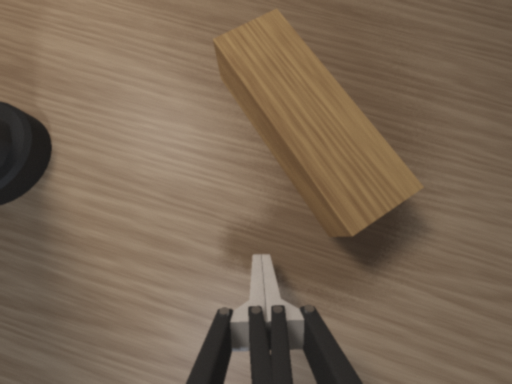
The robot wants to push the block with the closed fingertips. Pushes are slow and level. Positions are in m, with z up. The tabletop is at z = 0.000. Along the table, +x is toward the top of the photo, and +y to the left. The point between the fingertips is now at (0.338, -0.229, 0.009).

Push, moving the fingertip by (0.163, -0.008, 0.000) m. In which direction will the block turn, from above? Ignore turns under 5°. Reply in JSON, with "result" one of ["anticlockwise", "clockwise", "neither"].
{"result": "clockwise"}

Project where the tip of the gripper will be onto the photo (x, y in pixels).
(269, 80)
